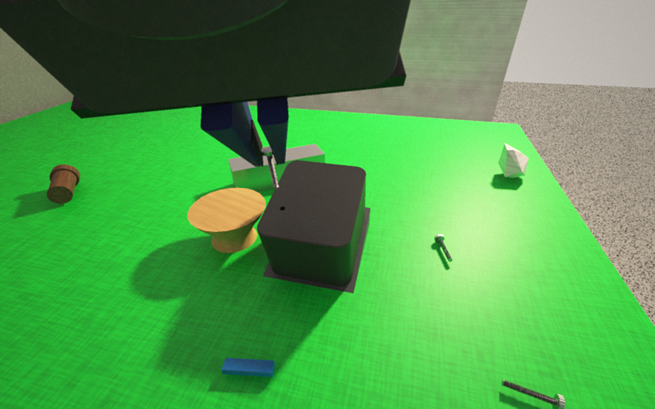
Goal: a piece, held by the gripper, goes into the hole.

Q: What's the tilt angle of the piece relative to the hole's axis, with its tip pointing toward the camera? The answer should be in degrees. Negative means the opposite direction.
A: 8
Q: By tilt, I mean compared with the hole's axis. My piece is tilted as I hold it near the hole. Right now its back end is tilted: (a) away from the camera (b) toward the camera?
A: a
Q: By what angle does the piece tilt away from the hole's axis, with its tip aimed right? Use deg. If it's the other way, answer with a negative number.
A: -2
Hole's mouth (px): [282, 208]
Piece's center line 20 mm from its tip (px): [269, 155]
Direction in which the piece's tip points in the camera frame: [0.07, 0.77, 0.63]
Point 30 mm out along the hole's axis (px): [272, 170]
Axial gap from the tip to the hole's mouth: 18.3 mm
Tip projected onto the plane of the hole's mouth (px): [281, 208]
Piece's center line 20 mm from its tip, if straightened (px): [268, 158]
